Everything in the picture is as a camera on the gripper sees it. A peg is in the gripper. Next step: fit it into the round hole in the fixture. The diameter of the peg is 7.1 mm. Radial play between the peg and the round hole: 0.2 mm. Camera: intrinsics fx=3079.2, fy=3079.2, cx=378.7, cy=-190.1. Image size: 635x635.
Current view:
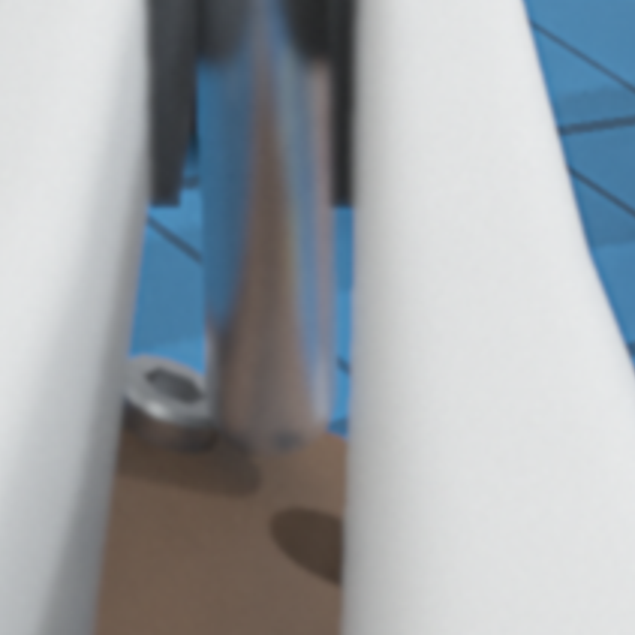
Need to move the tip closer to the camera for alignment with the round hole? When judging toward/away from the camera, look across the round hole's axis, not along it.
Yes
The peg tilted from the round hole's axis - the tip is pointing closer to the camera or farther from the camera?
Farther
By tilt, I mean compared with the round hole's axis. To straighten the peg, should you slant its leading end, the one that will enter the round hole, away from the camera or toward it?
toward
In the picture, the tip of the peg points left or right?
right
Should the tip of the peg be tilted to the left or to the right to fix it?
The tip should be tilted to the left.
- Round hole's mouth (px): [333, 548]
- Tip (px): [272, 447]
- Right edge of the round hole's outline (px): [396, 578]
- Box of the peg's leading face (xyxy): [242, 430, 301, 463]
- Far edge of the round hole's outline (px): [345, 519]
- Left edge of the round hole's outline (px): [270, 518]
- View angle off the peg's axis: 57°
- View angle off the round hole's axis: 63°
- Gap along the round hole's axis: 1.6 mm
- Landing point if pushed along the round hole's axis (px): [260, 472]
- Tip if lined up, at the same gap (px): [345, 522]
